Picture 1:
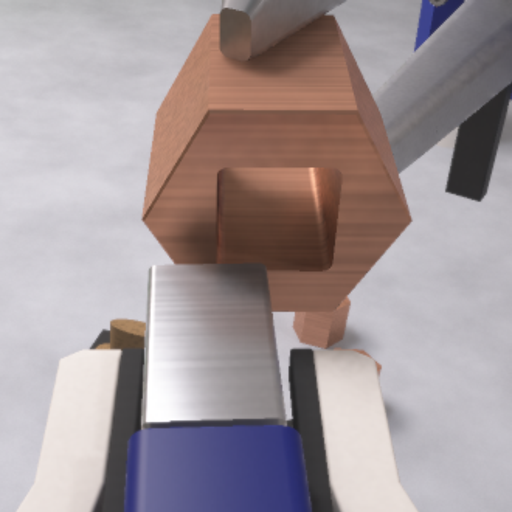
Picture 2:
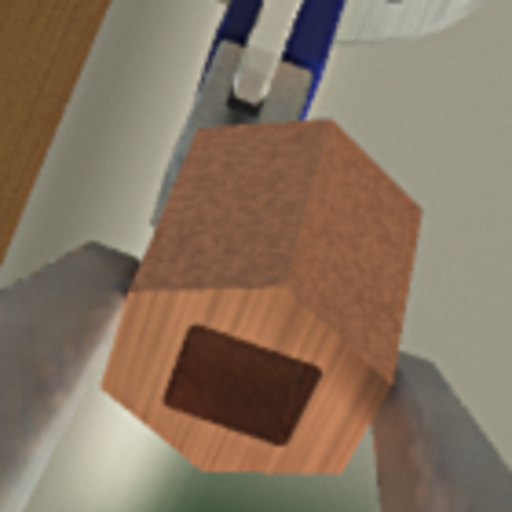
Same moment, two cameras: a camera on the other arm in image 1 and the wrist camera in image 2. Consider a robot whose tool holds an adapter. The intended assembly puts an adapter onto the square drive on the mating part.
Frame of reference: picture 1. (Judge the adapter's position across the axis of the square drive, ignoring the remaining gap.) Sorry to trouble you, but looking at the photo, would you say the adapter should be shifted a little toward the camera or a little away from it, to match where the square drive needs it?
away
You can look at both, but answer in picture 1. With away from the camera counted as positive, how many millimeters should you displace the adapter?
8 mm
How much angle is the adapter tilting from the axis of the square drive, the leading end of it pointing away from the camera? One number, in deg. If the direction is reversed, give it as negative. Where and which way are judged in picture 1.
0
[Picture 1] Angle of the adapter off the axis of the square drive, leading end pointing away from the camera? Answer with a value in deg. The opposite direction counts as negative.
0
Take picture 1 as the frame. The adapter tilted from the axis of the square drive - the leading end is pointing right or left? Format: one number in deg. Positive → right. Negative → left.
-2
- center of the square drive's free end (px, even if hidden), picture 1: (207, 303)
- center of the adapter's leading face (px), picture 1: (276, 221)
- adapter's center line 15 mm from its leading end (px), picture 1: (271, 153)
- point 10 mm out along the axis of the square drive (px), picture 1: (205, 252)
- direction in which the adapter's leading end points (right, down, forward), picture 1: [-0.01, 0.67, -0.74]
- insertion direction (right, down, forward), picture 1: [0.03, 0.67, -0.74]
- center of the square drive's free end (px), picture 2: (208, 216)
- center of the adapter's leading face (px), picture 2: (291, 215)
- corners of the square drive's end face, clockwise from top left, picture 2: (175, 168), (263, 201), (240, 261), (156, 230)
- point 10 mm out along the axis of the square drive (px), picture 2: (186, 276)
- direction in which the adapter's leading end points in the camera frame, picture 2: [0.17, -0.54, 0.83]
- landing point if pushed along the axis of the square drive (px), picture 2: (297, 196)
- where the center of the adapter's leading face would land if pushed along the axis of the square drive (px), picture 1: (279, 238)
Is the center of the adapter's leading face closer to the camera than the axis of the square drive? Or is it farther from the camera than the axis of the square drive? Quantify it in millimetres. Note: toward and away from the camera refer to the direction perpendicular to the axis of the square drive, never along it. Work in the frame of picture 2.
7 mm closer
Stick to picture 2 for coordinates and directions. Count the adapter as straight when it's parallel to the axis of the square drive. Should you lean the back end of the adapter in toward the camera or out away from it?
away
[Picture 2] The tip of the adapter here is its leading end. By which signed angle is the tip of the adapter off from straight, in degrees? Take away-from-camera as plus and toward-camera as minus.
+2°
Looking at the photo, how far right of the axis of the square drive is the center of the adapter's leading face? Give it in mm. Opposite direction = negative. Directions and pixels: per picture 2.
9
